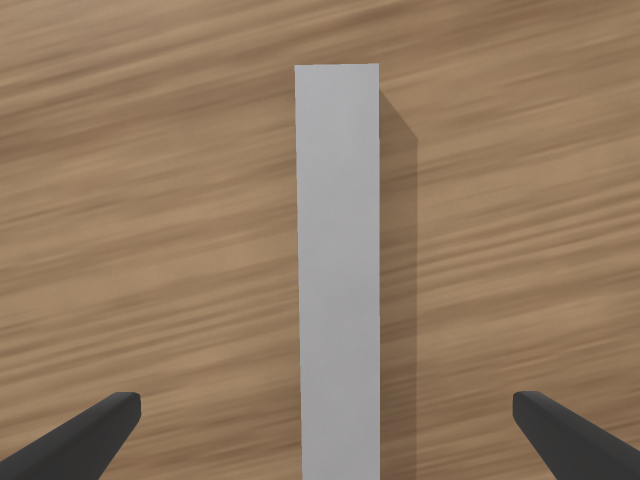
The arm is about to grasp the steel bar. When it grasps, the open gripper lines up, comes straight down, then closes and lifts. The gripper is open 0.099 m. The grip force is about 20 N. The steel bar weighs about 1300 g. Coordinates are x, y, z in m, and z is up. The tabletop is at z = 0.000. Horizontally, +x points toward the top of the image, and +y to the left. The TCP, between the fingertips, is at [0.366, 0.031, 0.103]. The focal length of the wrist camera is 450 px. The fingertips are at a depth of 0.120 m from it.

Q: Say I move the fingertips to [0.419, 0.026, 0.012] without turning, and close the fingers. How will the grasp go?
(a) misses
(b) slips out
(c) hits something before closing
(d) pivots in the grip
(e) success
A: d
